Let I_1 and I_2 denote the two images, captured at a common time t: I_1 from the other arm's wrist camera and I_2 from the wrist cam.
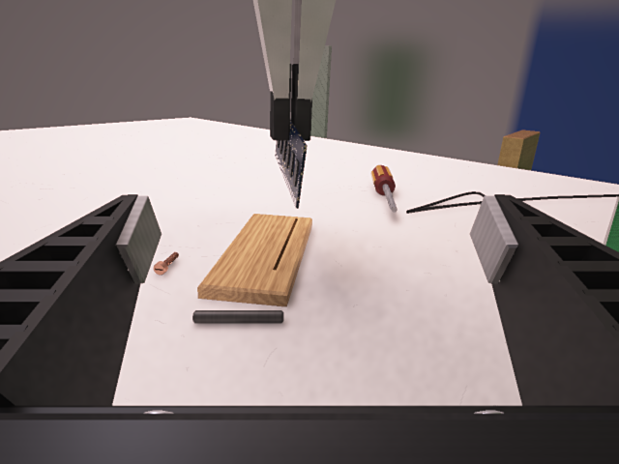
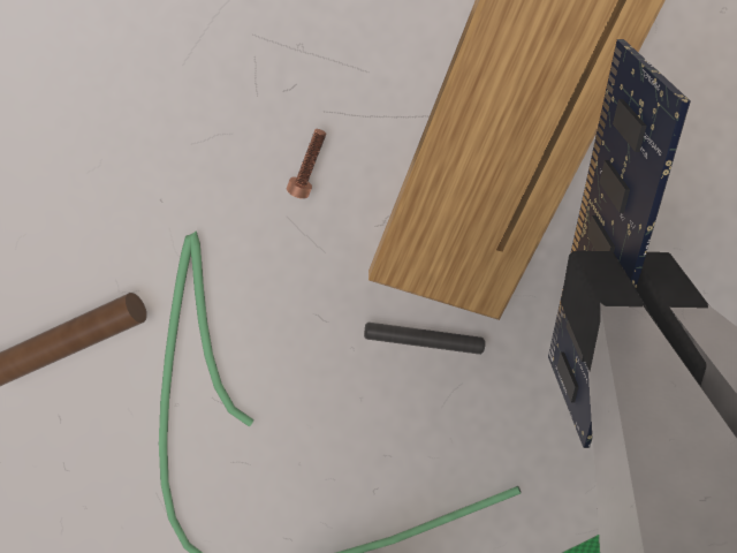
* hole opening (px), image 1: (287, 240)
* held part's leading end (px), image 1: (284, 178)
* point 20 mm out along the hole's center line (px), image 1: (287, 212)
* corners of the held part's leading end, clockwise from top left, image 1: (275, 156), (277, 156), (298, 207), (295, 206)
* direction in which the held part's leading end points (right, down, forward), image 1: [-0.14, 0.89, 0.44]
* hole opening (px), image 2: (562, 122)
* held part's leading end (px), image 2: (580, 221)
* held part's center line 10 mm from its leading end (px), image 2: (592, 243)
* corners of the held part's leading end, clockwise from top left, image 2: (614, 49), (621, 49), (554, 350), (548, 350)
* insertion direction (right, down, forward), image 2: [0.01, -0.49, 0.87]
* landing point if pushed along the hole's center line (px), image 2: (543, 156)
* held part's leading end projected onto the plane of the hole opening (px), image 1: (283, 246)
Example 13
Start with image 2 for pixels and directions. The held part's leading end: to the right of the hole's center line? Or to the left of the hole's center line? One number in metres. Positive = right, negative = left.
-0.0043
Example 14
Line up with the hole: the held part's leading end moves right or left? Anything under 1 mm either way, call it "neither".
right
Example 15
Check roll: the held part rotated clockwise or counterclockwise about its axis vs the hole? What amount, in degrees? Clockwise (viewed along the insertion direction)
18° counterclockwise
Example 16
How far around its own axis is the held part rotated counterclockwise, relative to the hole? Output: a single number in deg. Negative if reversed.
18
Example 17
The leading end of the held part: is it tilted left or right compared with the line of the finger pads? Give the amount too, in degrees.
4° left
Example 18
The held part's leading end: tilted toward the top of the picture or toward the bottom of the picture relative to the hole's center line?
up
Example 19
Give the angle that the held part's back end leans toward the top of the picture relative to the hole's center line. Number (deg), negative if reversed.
-6
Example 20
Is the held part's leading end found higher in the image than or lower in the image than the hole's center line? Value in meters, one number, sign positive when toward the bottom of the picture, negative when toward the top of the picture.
0.0104
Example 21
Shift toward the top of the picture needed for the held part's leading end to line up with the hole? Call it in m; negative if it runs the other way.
0.0104
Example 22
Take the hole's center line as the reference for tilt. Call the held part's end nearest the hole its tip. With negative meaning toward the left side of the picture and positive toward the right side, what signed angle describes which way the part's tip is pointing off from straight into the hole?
-4°
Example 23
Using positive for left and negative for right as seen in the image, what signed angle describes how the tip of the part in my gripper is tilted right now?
4°
